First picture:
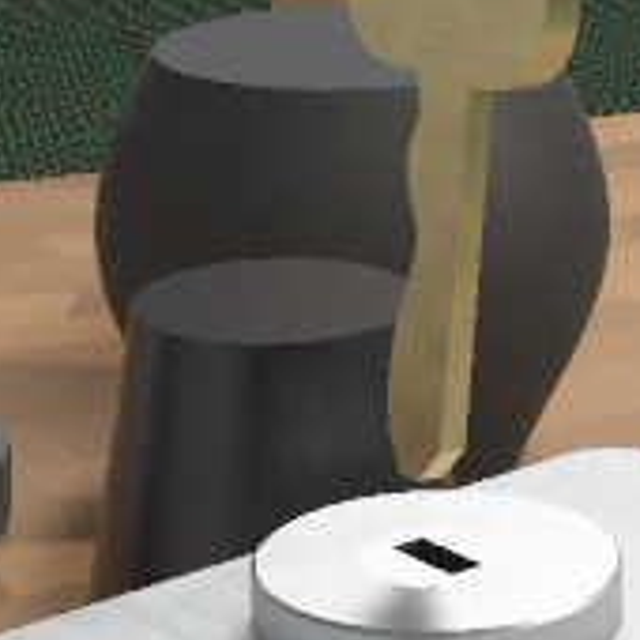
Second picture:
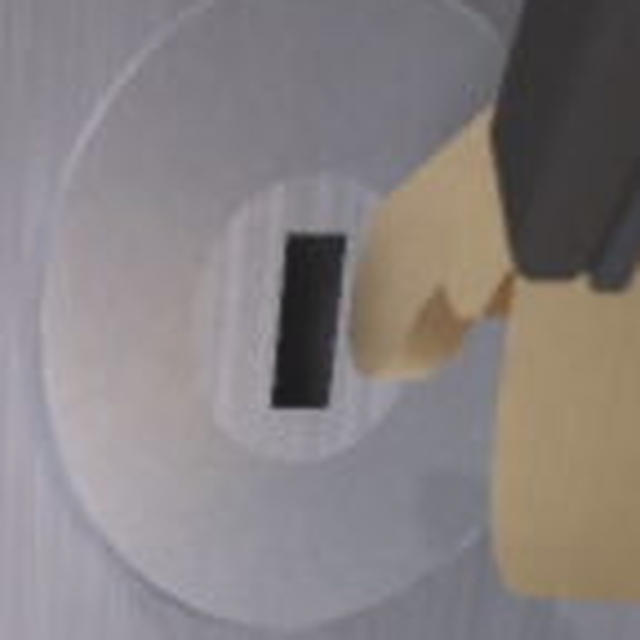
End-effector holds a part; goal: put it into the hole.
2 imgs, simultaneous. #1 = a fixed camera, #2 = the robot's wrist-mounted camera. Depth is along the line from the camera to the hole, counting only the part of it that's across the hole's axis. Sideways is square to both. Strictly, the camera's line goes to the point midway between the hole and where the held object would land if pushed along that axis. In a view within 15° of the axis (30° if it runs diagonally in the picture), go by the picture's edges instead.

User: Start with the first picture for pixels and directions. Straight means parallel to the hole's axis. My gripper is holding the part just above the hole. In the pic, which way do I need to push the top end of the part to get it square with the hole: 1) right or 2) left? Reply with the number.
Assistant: 2
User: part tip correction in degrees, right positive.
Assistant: 5
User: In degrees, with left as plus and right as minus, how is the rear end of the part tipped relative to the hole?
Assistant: -5°
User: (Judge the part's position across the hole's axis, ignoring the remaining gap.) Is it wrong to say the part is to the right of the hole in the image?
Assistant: Yes
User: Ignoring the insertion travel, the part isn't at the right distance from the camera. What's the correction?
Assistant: Move it farther from the camera.
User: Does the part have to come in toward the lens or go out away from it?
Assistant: out
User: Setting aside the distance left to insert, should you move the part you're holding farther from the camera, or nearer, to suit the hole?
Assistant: Farther
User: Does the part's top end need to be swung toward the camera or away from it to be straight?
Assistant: The top end needs to be swung toward the camera.
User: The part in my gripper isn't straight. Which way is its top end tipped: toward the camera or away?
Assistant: Away from the camera.
